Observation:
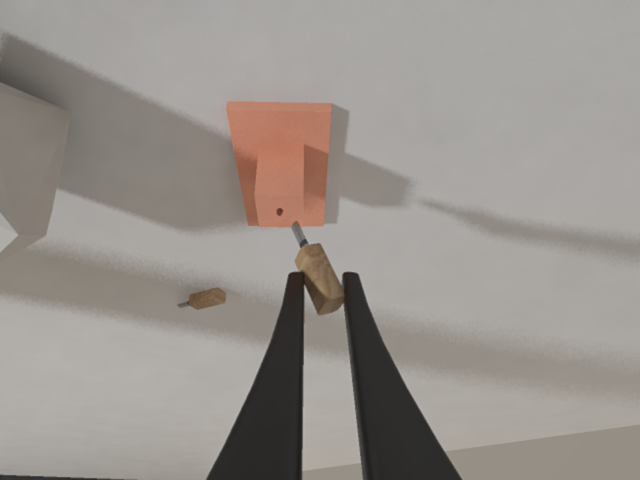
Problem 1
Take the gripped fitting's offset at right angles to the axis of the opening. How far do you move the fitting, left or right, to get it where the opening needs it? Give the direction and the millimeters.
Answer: 5 mm left
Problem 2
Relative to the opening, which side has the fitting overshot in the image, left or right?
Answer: Right
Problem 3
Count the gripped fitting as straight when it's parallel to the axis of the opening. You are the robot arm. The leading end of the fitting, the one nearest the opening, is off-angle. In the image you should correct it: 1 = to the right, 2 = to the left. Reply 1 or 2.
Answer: 1
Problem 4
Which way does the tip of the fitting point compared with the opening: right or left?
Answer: Left
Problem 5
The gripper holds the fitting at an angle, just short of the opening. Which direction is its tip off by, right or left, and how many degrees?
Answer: Left, 22 degrees
